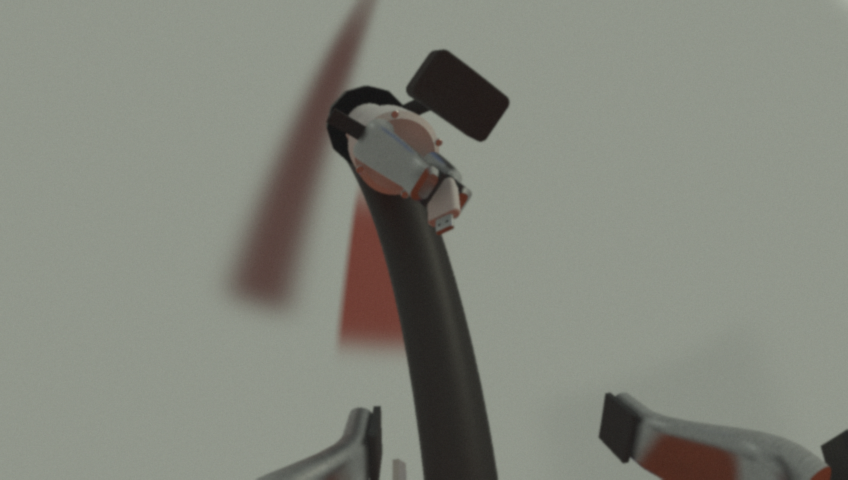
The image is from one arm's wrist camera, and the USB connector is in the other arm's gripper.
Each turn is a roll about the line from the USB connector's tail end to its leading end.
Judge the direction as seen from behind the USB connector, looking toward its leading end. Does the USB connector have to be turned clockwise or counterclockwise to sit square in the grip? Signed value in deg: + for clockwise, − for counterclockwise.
+18
